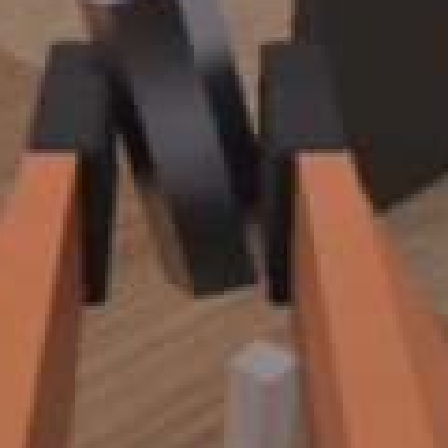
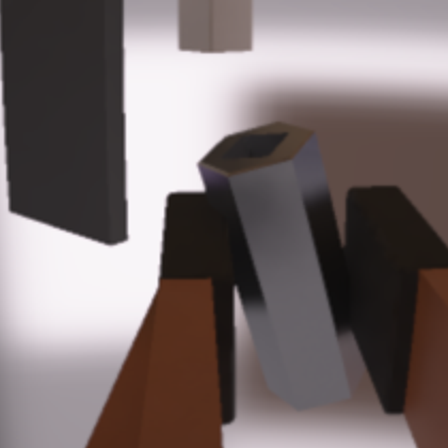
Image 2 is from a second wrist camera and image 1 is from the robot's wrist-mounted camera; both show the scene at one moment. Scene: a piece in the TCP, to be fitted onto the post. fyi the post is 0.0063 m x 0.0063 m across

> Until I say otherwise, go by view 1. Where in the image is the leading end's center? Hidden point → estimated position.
(226, 268)

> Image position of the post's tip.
(264, 360)

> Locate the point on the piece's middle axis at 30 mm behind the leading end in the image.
(159, 38)

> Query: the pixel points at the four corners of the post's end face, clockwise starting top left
(228, 364), (256, 337), (299, 357), (271, 384)

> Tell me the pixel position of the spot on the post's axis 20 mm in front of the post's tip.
(273, 228)

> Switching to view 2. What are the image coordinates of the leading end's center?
(255, 145)

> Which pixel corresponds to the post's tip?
(214, 50)

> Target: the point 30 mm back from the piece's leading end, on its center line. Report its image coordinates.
(308, 338)

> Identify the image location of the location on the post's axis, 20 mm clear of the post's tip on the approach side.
(214, 217)

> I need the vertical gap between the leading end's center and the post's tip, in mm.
11.8 mm

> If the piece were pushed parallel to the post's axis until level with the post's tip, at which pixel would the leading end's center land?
(256, 48)

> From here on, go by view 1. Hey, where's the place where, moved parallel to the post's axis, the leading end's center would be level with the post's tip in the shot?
(222, 343)

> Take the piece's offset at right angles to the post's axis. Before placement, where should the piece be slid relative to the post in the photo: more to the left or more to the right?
It should be slid more to the right.

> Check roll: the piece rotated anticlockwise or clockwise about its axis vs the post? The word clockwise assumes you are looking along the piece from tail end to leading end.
Clockwise

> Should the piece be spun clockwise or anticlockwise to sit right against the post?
anticlockwise

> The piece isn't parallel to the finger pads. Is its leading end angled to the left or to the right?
Right

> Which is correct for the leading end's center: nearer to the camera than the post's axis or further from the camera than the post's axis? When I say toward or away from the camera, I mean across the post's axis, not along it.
Further

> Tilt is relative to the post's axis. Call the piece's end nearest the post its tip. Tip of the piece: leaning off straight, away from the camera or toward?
Toward

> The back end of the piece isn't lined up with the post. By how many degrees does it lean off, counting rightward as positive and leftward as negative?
-16.8°

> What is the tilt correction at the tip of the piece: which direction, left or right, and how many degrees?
Left, 16.8°
